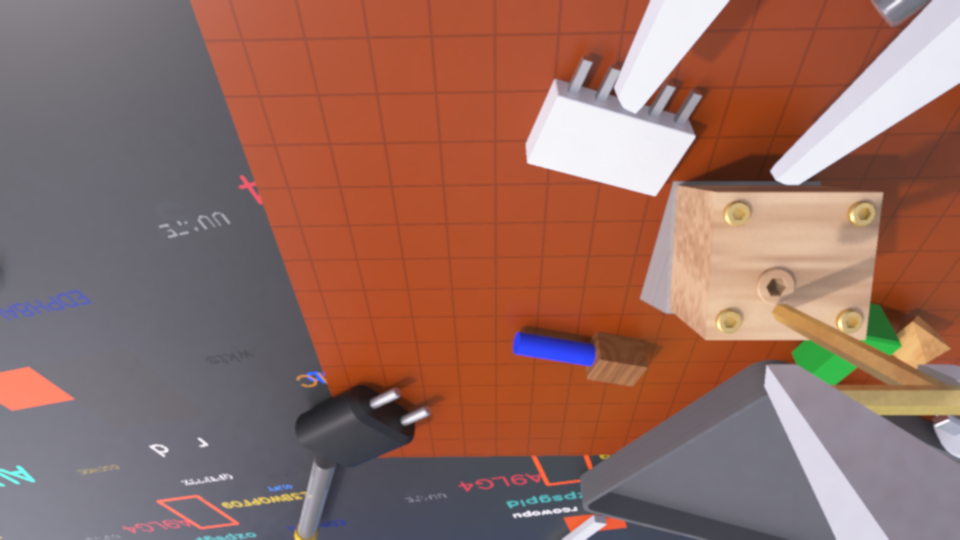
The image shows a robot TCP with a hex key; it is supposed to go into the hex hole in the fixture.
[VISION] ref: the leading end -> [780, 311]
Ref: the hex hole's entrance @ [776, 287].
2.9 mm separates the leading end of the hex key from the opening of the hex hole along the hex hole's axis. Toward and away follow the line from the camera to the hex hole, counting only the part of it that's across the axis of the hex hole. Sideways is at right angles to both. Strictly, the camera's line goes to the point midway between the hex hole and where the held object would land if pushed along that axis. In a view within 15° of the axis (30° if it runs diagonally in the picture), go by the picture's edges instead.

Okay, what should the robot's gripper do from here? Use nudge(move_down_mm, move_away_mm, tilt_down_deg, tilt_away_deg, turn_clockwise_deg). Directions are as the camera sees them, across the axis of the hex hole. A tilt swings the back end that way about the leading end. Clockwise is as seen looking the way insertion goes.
nudge(-5.3, -2.8, 0, 0, 0)
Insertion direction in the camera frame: [0.00, -0.19, 0.98]
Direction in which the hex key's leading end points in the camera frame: [0.00, -0.19, 0.98]
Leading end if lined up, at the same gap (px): [782, 289]
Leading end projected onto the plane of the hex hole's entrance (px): [775, 309]
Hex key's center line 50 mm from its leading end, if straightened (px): [908, 380]
